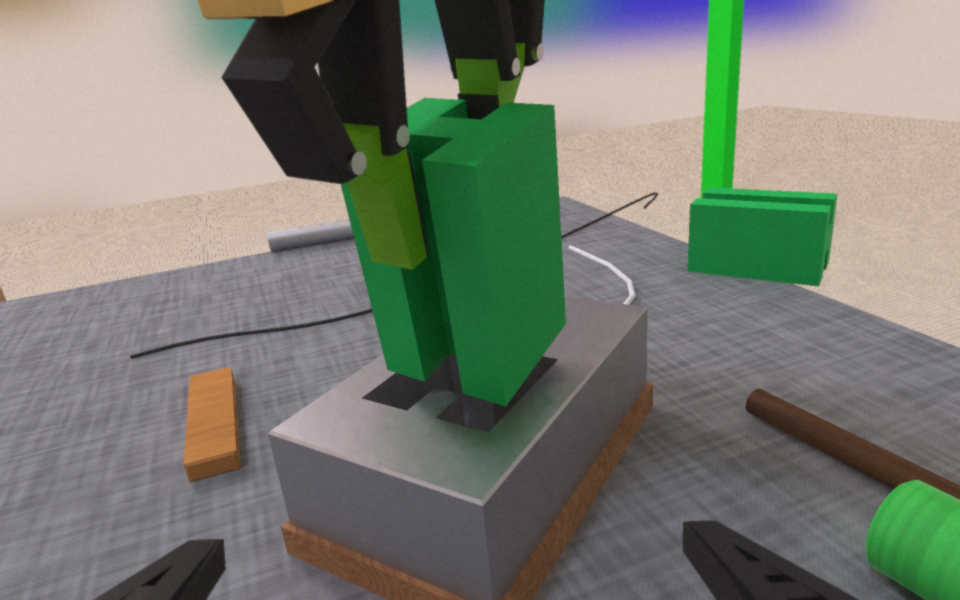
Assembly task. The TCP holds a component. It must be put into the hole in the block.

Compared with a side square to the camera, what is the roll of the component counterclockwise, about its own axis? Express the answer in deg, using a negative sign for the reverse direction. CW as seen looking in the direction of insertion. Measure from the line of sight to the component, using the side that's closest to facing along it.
-35.2
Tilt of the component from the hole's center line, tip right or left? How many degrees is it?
Right, 2.5°
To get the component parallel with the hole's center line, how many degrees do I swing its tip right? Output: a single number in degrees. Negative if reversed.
-2.5
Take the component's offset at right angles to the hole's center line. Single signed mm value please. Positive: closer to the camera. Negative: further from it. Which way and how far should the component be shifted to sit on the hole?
4.4
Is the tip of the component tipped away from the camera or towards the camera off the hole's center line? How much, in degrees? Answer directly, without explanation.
Away, 11.0°
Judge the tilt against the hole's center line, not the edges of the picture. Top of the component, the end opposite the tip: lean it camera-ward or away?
Away
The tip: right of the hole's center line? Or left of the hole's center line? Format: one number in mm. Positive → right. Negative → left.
6.0
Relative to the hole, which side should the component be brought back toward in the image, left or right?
Left
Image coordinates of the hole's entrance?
[462, 378]
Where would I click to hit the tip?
[478, 346]
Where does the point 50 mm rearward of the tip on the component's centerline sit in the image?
[456, 200]
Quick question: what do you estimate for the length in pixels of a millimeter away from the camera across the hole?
1.6
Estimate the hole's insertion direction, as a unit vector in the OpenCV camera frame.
[0.09, 0.92, 0.38]
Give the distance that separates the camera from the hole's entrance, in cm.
20.3 cm
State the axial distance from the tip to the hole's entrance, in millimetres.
8.1 mm
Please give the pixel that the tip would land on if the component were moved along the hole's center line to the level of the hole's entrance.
[480, 369]
